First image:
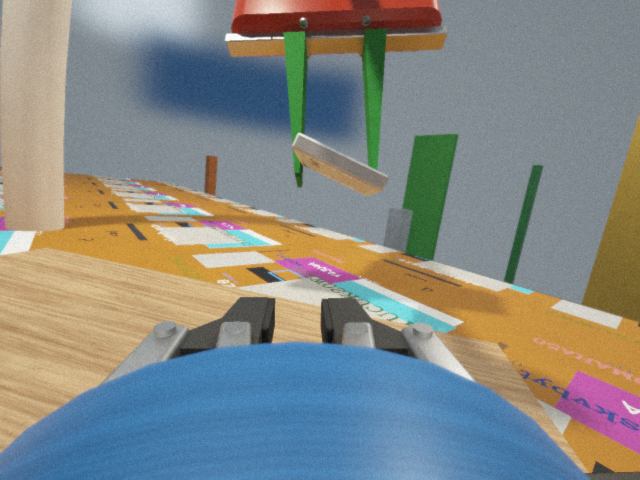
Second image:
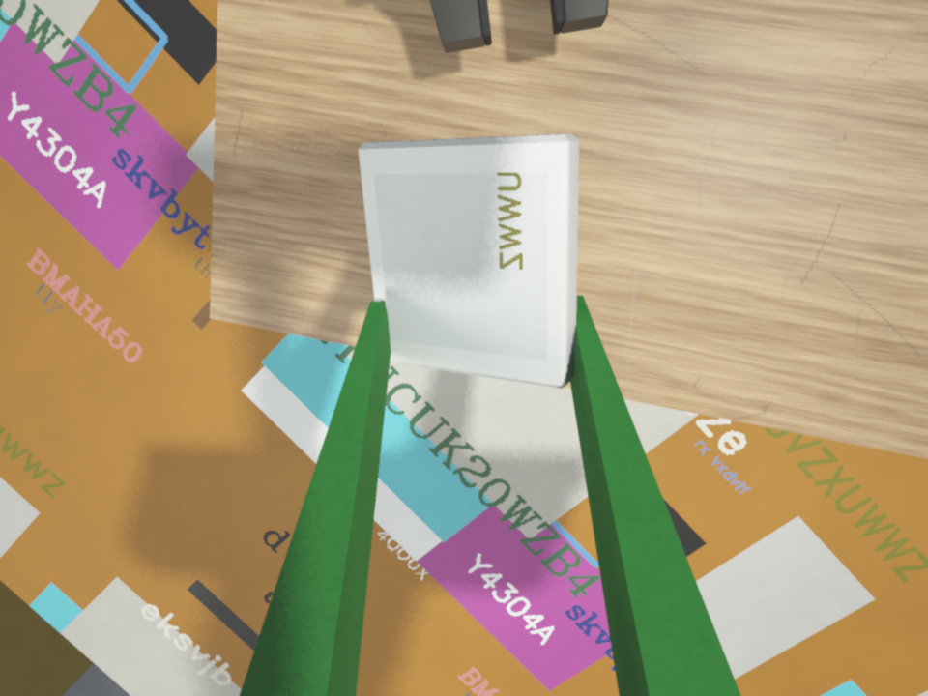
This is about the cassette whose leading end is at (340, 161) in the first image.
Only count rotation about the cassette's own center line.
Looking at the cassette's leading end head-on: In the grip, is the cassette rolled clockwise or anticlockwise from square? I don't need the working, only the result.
Clockwise
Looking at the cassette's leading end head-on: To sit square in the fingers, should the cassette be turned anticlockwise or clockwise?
Anticlockwise
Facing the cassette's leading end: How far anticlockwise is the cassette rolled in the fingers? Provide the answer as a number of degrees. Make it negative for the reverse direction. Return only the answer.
-26.1
